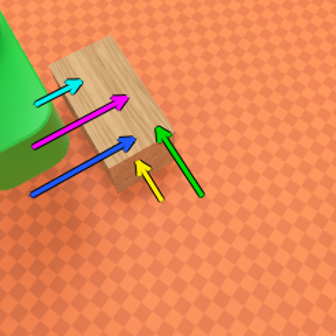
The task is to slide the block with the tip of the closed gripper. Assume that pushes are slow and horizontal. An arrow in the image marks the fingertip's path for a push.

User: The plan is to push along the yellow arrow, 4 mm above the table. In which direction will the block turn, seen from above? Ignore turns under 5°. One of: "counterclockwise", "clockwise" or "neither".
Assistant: neither
